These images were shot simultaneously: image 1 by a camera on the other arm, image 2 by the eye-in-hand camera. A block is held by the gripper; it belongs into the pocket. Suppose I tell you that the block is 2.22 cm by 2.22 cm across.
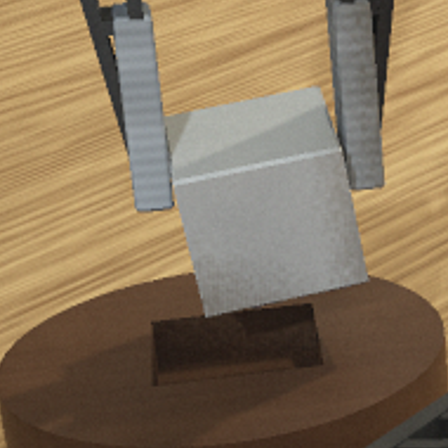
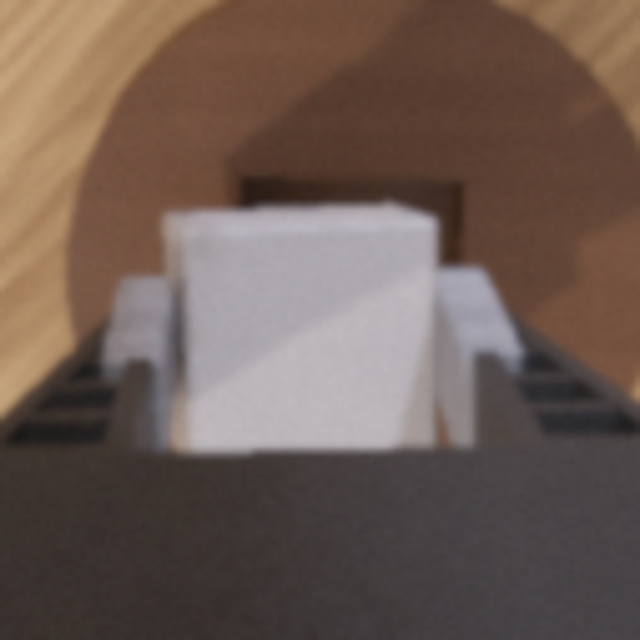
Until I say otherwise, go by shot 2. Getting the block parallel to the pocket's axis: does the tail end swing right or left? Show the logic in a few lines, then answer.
Leading end at [281, 322]
20 mm back along its center line: [311, 350]
If it were straight, that would be at [289, 374]
The difference has a component of 21.6 px right
At about 11.43 px/mm, that's 21.6 / 11.43 = 1.9 mm
Its tail end leans asin(1.9 / 20) = 5° that way, so its leading end points left
Final answer: left
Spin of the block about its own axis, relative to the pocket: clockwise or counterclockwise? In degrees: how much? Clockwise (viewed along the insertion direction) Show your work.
Across its leading end, its midline runs from [278, 214] to [283, 429]
Matched to the pocket, that would run from [282, 214] to [279, 429]
So it's rolled about 3° counterclockwise
Final answer: counterclockwise, 3°
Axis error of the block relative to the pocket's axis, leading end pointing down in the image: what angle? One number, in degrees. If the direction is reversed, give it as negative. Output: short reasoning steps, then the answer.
Leading end at [281, 322]
20 mm back along its center line: [311, 350]
If it were straight, that would be at [289, 374]
The difference has a component of 23.4 px up in the image
At about 11.07 px/mm, that's 23.4 / 11.07 = 2.1 mm
Its tail end leans asin(2.1 / 20) = 6° that way, so its leading end points down in the image
Final answer: 6
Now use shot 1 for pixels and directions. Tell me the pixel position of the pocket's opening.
[235, 342]
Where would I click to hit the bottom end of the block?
[278, 265]
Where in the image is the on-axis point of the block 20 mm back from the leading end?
[249, 136]
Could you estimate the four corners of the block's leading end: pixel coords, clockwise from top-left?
[196, 248], [342, 217], [365, 283], [210, 317]
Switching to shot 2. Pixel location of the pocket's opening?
[347, 289]
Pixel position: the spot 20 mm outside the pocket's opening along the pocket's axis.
[363, 334]
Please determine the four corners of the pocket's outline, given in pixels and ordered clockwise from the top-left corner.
[238, 176], [464, 180], [454, 398], [233, 394]
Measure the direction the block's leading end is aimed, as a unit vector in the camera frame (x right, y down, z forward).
[-0.07, -0.11, 0.99]
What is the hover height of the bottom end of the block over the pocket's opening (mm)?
10.3 mm
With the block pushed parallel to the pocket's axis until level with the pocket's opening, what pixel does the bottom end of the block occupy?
[277, 299]
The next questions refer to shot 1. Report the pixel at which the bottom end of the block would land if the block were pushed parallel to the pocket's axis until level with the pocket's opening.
[287, 333]
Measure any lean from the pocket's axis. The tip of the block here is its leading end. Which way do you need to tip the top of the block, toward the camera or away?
away
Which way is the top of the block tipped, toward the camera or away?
toward
